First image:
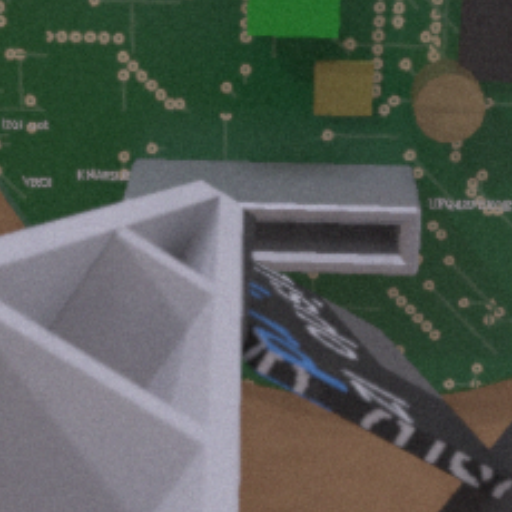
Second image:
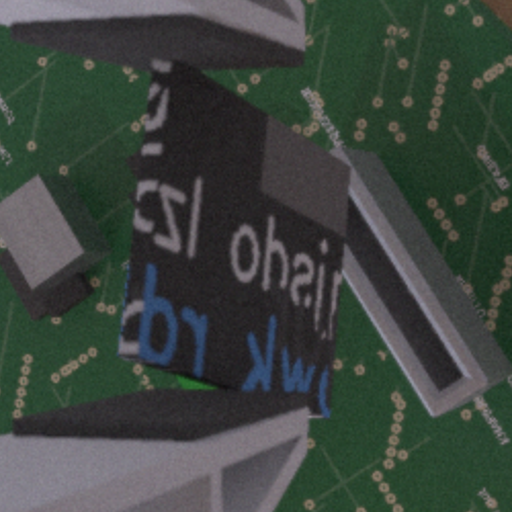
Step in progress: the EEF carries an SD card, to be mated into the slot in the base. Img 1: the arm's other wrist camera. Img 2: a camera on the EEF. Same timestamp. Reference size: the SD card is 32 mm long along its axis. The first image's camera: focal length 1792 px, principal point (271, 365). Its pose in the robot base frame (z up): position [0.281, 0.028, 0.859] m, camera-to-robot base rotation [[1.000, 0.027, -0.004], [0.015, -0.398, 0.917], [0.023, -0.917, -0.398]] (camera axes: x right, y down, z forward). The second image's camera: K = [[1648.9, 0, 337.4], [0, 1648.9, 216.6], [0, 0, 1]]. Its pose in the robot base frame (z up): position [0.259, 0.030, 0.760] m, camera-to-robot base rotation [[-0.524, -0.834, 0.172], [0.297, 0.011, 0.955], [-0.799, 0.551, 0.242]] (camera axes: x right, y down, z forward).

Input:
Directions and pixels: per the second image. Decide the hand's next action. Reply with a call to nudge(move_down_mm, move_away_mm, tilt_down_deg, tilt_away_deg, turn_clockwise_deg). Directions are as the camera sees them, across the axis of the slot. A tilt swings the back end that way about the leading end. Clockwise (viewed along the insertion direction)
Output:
nudge(-0.5, -1.1, 15, -8, -33)
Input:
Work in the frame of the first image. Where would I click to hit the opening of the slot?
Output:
(270, 239)
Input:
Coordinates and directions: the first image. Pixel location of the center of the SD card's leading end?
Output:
(269, 280)
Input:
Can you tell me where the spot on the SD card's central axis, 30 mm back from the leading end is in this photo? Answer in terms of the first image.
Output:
(381, 417)
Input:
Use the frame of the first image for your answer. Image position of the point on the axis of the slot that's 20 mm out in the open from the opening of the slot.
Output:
(267, 316)
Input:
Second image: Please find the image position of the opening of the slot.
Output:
(384, 280)
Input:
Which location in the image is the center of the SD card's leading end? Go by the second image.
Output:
(331, 290)
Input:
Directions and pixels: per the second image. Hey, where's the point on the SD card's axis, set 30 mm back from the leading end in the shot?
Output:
(159, 209)
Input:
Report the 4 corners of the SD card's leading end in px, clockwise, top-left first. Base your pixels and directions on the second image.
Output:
(332, 168), (352, 167), (330, 418), (310, 418)
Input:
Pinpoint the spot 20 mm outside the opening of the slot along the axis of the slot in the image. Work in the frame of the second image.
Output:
(324, 286)
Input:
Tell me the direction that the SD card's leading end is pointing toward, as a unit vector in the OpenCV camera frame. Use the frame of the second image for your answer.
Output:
[0.44, 0.25, 0.86]
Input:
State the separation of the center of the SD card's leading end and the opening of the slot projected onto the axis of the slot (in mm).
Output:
15 mm
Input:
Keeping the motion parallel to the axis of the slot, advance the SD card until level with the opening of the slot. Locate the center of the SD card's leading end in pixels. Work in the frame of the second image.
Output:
(374, 286)
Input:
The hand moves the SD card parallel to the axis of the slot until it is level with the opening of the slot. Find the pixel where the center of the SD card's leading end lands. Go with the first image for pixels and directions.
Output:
(271, 227)
